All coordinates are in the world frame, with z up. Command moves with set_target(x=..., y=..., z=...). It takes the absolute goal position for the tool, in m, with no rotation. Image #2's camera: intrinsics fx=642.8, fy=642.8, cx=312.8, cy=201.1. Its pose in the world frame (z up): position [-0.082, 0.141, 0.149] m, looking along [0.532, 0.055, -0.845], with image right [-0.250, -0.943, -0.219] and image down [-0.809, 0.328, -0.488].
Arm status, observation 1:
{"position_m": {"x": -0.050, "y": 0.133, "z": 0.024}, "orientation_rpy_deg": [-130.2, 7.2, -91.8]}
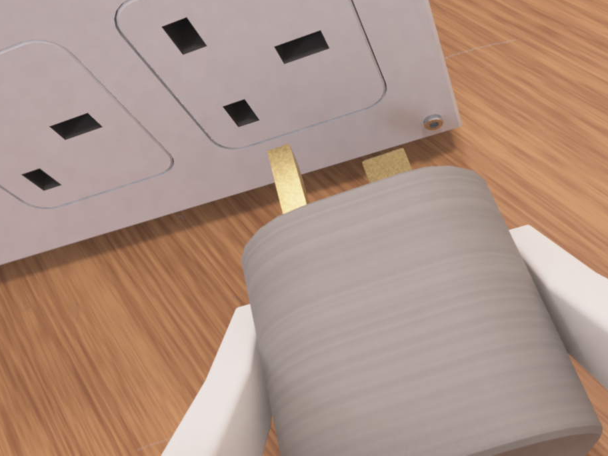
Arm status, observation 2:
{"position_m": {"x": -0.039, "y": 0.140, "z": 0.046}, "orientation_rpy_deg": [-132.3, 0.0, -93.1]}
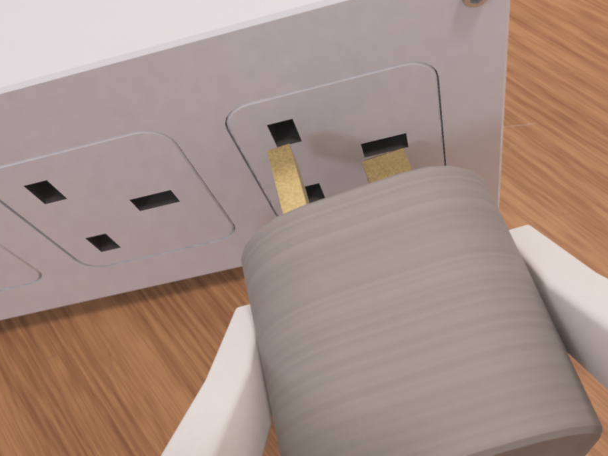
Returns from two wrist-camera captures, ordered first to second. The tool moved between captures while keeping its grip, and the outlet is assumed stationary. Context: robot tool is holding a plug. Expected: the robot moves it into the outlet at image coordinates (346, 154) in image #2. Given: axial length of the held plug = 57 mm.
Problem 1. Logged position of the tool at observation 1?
{"x": -0.050, "y": 0.133, "z": 0.024}
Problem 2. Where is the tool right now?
{"x": -0.039, "y": 0.140, "z": 0.046}
